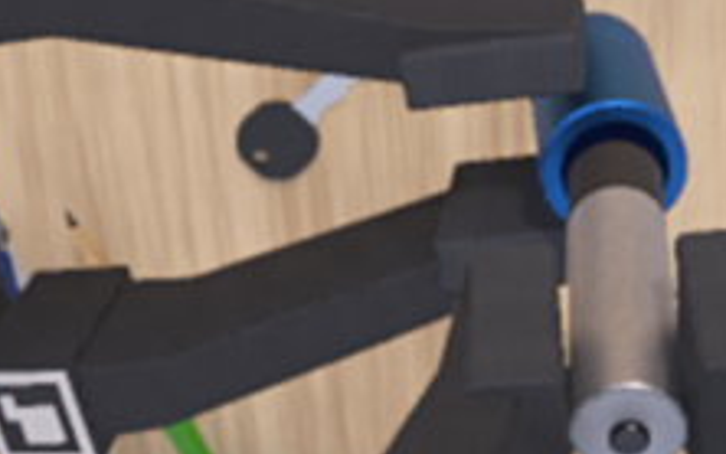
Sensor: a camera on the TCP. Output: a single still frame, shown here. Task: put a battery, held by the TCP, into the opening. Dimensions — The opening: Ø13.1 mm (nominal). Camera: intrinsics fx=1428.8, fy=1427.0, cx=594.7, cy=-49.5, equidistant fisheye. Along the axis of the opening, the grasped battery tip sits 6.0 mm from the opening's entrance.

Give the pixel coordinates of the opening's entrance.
(615, 171)

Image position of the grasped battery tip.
(614, 181)

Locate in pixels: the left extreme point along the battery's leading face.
(571, 189)

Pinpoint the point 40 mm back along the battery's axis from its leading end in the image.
(627, 404)

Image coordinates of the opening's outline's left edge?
(560, 184)

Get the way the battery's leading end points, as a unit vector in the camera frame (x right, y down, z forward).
[-0.02, -0.35, 0.93]

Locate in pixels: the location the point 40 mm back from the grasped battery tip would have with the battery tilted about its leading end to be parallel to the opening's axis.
(662, 374)

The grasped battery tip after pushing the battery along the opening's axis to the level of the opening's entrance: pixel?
(609, 159)

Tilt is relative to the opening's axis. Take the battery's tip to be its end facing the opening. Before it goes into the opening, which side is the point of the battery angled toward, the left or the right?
It's angled toward the right.

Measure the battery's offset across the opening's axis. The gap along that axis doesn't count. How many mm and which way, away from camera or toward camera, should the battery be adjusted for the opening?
1.7 mm away from the camera.

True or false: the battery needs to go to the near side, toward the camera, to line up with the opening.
False

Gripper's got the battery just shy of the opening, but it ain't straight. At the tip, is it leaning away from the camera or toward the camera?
Toward

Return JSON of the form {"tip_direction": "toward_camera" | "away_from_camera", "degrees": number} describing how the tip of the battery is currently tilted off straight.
{"tip_direction": "toward_camera", "degrees": 3}
